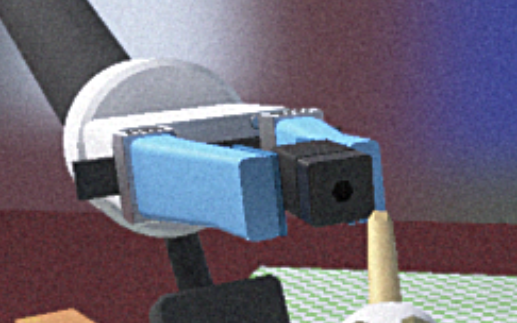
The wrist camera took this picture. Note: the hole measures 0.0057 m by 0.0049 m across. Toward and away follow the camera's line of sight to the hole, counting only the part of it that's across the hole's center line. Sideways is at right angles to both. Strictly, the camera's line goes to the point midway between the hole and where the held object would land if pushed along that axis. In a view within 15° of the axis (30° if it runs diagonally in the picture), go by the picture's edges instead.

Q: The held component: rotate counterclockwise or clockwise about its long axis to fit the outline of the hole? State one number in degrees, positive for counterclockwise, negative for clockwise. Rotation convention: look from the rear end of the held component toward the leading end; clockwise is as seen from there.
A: +6.0
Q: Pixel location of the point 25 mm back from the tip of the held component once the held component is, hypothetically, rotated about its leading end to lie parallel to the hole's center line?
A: (434,249)
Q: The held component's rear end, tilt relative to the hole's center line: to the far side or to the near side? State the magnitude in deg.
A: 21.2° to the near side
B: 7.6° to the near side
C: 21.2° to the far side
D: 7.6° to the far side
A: A
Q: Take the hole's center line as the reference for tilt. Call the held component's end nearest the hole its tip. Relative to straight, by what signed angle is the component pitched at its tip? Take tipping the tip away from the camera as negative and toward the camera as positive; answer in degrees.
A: -21.2°
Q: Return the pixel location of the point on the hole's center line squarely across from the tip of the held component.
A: (383,211)
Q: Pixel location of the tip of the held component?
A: (380,221)
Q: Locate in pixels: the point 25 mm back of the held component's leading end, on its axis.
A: (382,250)
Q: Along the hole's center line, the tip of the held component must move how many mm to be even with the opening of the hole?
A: 22.7 mm
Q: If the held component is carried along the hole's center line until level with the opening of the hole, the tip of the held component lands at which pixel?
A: (339,200)
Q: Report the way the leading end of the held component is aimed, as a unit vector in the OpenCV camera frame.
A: [-0.01, -0.23, 0.97]
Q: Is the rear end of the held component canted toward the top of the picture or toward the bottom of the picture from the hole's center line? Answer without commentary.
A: Down
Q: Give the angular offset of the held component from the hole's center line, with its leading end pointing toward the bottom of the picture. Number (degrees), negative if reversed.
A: -10.7
